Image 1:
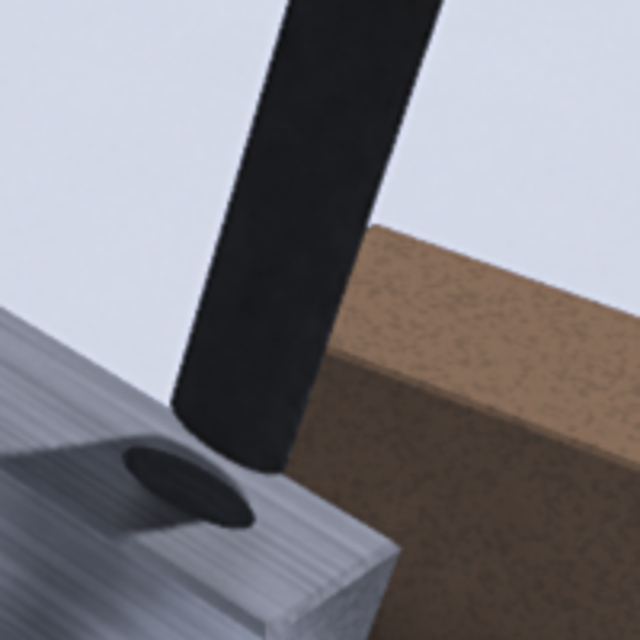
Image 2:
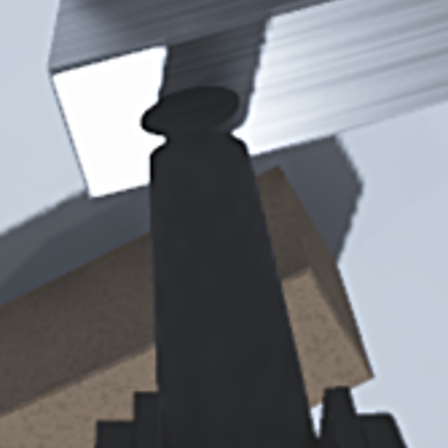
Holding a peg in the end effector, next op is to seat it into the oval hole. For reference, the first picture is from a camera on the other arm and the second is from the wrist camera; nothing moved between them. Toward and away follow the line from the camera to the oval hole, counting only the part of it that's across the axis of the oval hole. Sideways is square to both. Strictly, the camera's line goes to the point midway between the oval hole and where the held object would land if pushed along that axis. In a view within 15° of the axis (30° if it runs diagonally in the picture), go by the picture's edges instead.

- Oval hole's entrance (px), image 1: [187, 487]
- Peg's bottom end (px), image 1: [227, 433]
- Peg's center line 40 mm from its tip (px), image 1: [333, 96]
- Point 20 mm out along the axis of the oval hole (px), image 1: [236, 330]
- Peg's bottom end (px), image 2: [197, 153]
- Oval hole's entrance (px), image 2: [189, 112]
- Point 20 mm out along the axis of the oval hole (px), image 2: [197, 174]
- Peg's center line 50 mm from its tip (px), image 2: [227, 365]
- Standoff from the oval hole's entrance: 5.0 mm
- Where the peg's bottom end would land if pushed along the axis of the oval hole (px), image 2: [195, 138]
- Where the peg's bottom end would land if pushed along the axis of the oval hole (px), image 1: [215, 471]

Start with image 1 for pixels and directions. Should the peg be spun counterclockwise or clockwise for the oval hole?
Counterclockwise

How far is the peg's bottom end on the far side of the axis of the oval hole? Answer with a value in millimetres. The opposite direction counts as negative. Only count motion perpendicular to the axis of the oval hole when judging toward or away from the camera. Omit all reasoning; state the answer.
3.8

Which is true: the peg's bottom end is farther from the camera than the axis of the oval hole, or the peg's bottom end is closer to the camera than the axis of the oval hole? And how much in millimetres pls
Farther, 3.8 mm
